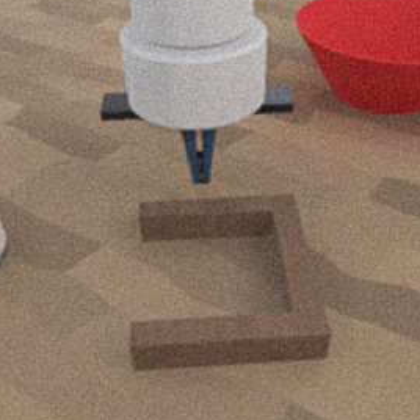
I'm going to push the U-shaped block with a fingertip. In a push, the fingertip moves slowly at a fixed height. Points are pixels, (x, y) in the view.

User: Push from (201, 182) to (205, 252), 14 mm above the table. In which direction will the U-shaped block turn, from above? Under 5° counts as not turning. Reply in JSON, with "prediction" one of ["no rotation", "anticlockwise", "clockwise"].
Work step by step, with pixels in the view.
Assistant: In the view, it goes mostly down.
The center of mass is at (244, 271). Projected to the push's height, it's at (244, 265).
The push's line passes left of the center of mass.
Pushing down, left of the center of mass, turns it counterclockwise.
Answer: {"prediction": "anticlockwise"}
